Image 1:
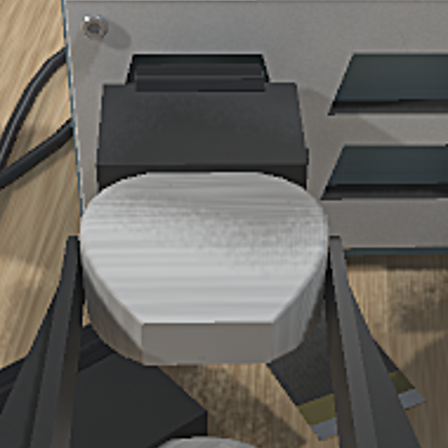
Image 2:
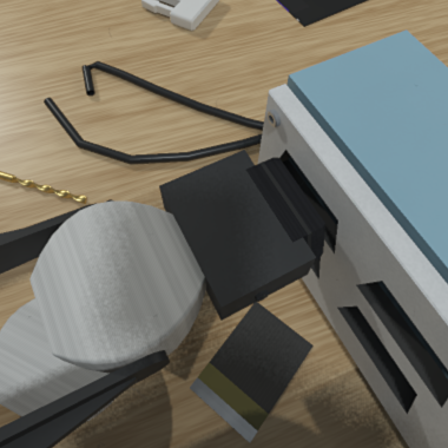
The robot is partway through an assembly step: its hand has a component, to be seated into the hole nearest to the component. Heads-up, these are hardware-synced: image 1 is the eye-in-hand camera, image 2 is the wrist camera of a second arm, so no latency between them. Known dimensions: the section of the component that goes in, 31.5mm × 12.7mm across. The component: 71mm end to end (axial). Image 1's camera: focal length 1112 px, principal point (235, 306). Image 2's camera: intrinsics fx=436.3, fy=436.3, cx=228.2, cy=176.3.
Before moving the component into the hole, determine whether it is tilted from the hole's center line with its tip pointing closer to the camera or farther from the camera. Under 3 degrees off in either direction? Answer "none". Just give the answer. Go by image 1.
none
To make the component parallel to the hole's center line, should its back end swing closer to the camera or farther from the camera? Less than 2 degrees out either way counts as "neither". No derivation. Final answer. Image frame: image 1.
neither
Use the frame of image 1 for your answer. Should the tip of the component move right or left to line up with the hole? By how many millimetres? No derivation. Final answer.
0 mm
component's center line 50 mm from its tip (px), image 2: (130, 279)
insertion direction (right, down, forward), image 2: [0.88, -0.39, 0.27]
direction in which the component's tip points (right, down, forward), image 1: [-0.04, -0.68, 0.73]
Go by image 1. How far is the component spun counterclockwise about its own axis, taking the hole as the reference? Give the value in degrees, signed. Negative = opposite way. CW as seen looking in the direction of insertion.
0
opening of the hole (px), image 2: (306, 195)
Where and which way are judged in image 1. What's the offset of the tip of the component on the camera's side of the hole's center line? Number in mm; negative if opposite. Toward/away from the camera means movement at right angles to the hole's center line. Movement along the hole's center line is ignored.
1
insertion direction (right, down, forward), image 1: [-0.05, -0.67, 0.74]
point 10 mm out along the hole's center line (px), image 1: (199, 112)
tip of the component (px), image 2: (297, 199)
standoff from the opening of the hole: 3 mm
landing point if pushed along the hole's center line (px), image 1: (199, 82)
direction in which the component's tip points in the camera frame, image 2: [0.88, -0.39, 0.26]
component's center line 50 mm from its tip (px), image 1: (204, 253)
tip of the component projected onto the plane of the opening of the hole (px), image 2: (307, 195)
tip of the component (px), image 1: (199, 91)
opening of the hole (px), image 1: (198, 85)
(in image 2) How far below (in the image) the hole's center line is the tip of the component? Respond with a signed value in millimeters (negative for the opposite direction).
0
